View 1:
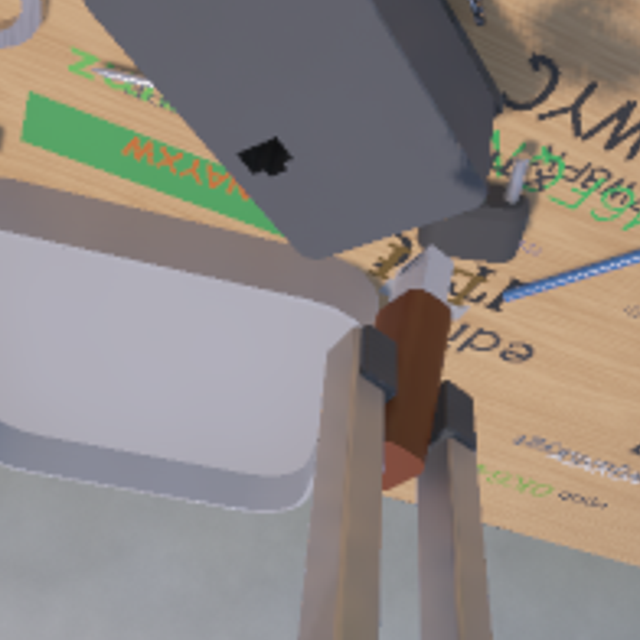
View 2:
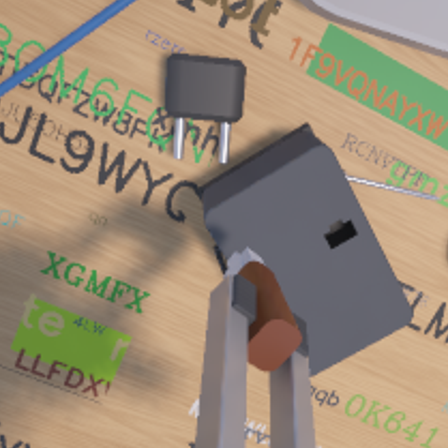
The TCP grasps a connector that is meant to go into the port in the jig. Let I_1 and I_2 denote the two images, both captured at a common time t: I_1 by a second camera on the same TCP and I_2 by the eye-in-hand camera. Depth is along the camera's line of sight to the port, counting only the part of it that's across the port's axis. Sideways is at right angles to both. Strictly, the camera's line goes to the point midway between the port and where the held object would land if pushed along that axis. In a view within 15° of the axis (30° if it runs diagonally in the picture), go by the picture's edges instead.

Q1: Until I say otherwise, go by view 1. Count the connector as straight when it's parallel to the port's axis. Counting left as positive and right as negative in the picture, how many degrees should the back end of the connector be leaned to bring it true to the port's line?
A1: -4°

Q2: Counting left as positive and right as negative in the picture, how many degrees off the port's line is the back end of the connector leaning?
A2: 4°

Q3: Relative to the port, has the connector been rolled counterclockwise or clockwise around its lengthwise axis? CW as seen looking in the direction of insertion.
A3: Counterclockwise

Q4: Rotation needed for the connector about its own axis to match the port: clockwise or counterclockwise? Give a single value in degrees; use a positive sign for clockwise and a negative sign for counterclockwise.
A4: 20

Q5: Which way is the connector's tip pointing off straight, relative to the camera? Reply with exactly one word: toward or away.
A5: away
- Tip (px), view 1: [425, 265]
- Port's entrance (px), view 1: [264, 156]
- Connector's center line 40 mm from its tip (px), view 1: [393, 407]
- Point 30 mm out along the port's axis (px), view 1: [237, 245]
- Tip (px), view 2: [243, 264]
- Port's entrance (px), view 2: [341, 234]
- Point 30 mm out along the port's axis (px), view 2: [360, 260]
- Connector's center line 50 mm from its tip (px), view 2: [269, 338]
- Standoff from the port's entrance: 30.9 mm
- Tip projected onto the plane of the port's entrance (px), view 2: [236, 237]
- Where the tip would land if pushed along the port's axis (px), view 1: [438, 171]

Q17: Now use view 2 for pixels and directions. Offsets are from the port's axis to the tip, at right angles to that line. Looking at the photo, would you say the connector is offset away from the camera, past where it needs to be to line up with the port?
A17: No

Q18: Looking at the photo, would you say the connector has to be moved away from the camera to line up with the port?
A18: Yes

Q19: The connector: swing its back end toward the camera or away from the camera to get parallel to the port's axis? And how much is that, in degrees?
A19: Toward, 4°

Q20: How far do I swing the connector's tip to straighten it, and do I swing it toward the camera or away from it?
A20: 4°, away from the camera

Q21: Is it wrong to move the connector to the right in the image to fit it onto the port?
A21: No

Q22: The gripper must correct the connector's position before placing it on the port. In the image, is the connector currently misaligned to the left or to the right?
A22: To the left
